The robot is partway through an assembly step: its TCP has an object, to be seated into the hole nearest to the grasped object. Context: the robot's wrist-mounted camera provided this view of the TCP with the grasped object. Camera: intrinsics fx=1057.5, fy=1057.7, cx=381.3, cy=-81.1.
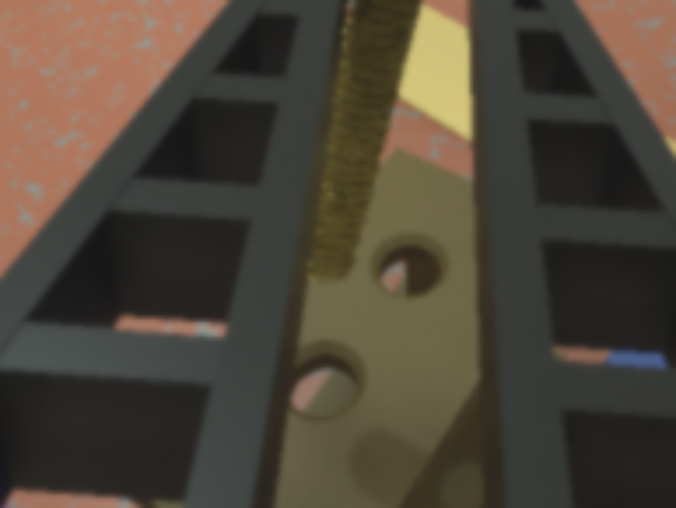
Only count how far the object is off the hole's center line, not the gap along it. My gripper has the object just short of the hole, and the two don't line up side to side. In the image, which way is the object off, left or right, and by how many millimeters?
Right, 2.2 mm
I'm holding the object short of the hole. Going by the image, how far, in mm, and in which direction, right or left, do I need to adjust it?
2.2 mm, left
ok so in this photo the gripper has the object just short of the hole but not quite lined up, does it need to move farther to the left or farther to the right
farther to the left
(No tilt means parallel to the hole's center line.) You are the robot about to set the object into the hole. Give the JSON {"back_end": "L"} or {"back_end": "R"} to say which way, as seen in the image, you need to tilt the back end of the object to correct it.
{"back_end": "L"}
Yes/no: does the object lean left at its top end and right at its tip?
no
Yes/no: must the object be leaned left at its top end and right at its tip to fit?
yes
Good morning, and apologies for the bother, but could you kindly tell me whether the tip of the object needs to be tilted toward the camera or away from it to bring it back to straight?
Away
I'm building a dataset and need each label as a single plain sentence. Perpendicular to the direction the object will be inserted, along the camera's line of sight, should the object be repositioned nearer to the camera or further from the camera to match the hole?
It should be repositioned nearer to the camera.
